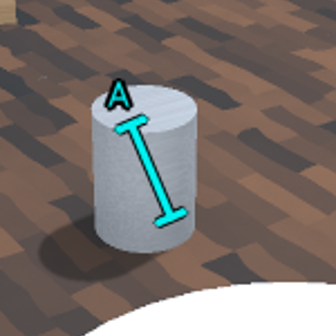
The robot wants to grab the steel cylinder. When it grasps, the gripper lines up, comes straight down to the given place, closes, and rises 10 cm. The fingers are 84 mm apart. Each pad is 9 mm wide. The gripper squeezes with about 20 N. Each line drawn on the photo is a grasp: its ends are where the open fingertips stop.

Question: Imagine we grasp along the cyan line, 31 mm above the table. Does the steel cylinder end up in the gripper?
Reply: Yes
